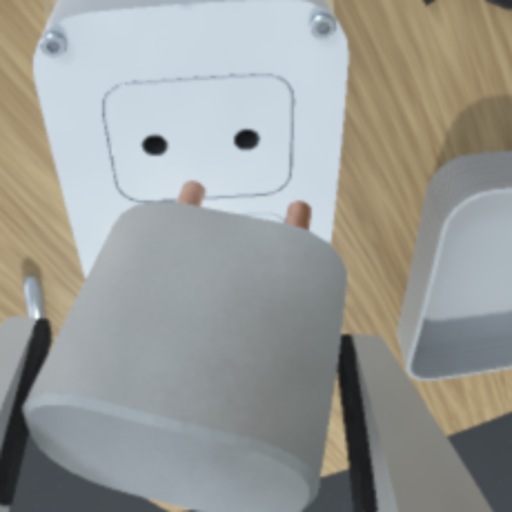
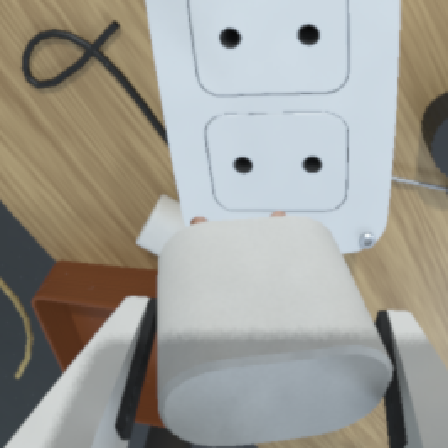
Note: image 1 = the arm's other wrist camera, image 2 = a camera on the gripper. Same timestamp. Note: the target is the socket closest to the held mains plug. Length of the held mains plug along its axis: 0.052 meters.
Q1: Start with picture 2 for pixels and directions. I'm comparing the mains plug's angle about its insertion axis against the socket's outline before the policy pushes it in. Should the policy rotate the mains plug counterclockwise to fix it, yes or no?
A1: Yes.
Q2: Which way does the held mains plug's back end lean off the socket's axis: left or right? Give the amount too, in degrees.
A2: 15° right
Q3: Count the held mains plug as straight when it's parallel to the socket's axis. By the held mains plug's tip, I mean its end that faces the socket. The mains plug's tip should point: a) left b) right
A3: b
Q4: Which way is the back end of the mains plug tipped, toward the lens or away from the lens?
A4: Toward the lens
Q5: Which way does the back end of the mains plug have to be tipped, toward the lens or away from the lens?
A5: Away from the lens
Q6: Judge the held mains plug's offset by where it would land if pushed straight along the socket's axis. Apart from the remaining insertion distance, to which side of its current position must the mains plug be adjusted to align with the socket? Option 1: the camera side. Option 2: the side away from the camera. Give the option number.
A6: 1
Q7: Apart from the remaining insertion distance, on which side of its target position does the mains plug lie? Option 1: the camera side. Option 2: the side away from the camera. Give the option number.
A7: 2
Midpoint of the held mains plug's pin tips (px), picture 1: (247, 198)
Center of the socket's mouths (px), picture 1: (200, 142)
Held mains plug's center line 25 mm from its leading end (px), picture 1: (215, 306)
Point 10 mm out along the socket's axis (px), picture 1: (202, 172)
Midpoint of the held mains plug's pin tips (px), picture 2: (238, 219)
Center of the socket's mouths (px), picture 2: (277, 165)
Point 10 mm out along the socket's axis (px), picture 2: (274, 183)
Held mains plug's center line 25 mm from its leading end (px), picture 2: (254, 290)
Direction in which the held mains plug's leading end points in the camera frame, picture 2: [-0.15, -0.56, 0.82]
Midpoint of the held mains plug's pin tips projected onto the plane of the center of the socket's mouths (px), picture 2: (250, 174)
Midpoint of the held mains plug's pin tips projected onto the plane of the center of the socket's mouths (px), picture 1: (238, 129)
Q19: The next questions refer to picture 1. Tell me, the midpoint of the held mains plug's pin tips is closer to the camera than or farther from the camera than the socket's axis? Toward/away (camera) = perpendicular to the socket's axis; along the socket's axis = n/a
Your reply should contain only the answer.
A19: Closer
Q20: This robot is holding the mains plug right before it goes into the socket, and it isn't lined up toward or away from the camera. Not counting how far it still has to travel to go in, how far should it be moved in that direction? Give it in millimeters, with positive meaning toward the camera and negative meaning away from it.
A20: -2.6 mm
